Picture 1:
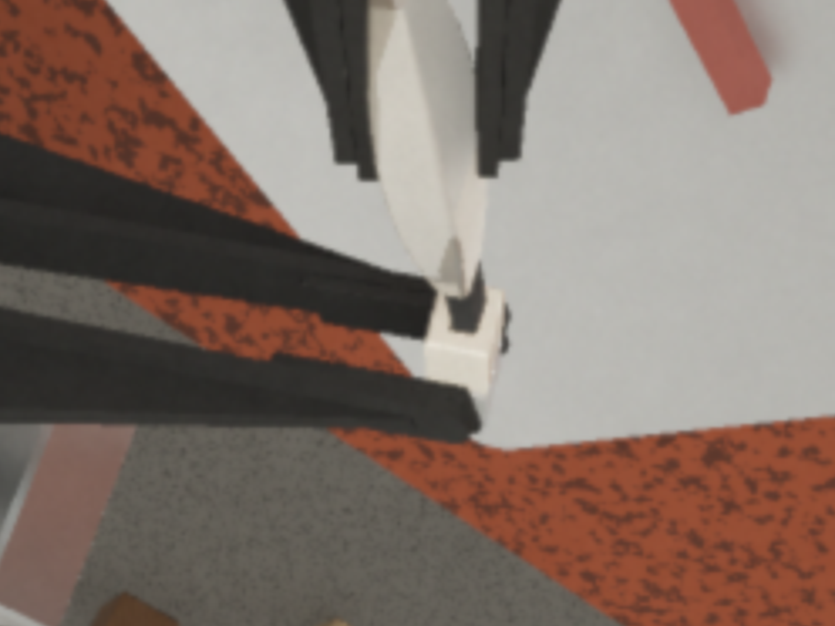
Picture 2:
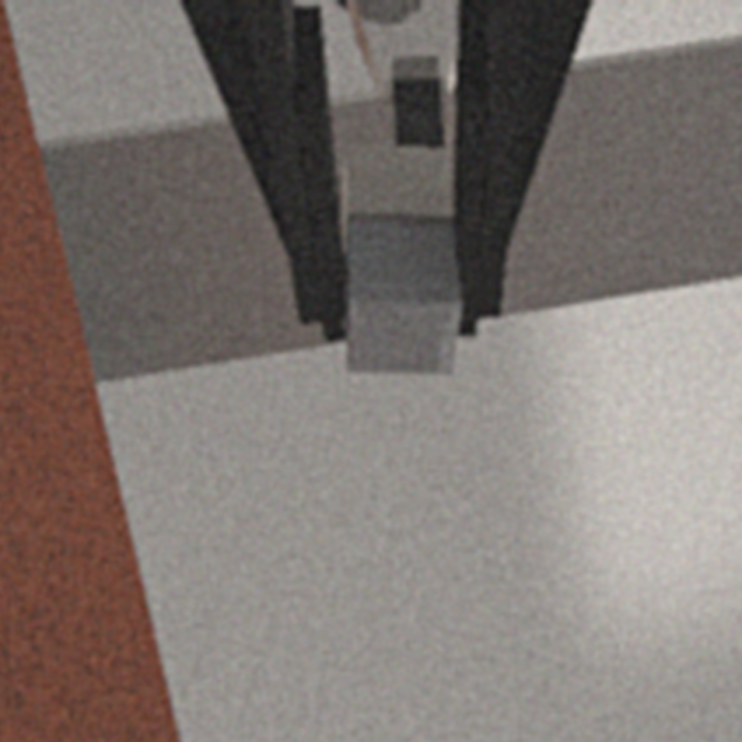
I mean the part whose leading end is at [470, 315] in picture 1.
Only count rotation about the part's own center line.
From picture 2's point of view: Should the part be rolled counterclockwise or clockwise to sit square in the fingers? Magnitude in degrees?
clockwise, 16.9°
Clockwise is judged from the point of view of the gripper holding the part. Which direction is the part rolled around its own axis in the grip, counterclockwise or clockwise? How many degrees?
clockwise, 16.9°
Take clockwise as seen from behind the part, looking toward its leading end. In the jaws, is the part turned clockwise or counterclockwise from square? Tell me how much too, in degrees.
clockwise, 16.9°
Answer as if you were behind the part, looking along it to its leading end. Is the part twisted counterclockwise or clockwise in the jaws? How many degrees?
clockwise, 16.9°
